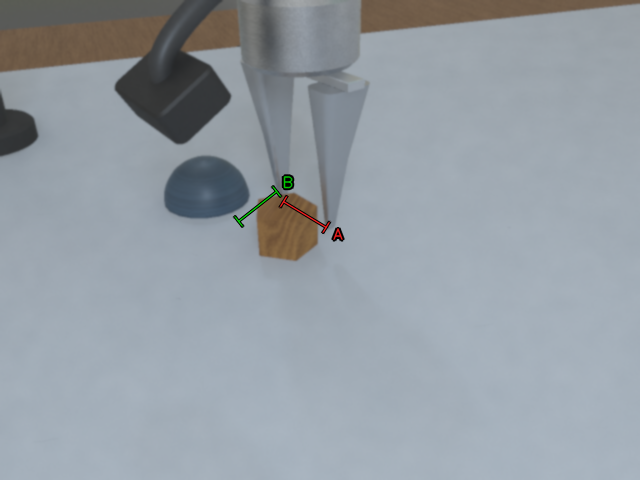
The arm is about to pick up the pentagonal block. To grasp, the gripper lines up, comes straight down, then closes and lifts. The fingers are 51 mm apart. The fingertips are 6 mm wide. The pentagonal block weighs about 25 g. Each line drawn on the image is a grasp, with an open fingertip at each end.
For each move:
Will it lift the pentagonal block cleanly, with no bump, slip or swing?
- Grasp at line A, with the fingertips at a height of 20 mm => Yes
